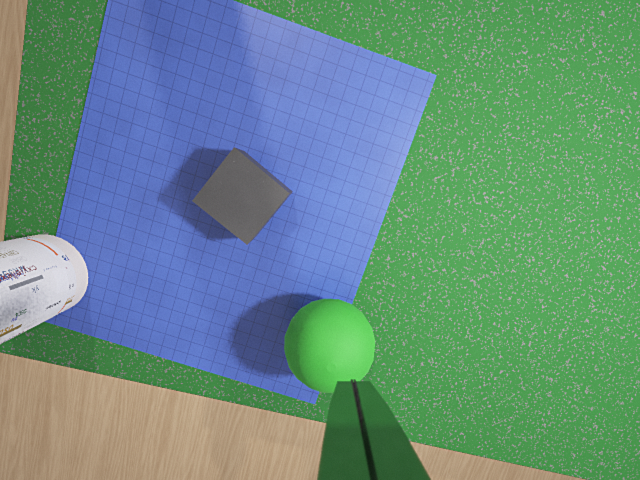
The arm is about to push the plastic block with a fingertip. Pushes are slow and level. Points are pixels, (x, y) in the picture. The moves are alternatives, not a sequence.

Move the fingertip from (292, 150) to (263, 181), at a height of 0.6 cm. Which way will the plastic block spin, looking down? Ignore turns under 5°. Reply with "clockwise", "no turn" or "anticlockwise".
no turn

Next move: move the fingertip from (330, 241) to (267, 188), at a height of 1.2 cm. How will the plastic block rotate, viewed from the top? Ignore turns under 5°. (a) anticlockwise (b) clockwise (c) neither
a

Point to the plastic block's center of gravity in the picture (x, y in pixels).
(245, 195)

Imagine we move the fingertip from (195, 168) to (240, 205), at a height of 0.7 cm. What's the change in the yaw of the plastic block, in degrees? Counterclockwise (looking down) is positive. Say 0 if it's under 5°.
38

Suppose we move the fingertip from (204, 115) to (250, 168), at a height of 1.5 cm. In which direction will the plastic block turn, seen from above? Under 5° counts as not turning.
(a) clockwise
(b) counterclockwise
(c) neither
a

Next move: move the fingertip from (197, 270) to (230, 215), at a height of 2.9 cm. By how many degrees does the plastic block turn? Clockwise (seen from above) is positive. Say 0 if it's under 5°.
0

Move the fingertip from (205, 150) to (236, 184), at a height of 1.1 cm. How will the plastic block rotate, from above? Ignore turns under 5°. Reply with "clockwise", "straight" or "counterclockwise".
straight

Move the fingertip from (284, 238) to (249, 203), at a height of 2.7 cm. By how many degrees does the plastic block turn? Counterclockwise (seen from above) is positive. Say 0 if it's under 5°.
0

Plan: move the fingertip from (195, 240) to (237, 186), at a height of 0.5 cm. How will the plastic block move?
It slides, and turns clockwise by about 35° (seen from above).

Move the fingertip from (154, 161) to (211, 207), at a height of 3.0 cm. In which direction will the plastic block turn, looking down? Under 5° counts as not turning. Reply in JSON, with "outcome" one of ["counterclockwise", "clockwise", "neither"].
{"outcome": "counterclockwise"}

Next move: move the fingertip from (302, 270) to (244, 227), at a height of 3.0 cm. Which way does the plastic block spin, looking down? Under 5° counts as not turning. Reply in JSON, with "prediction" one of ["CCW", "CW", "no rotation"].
{"prediction": "CW"}

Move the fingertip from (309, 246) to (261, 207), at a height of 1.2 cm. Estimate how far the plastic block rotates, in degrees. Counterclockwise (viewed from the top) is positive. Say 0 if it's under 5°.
0

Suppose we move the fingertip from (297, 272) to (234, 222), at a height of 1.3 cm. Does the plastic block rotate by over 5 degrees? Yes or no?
Yes

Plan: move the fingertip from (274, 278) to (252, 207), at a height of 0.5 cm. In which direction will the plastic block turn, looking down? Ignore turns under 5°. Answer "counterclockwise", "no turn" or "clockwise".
clockwise
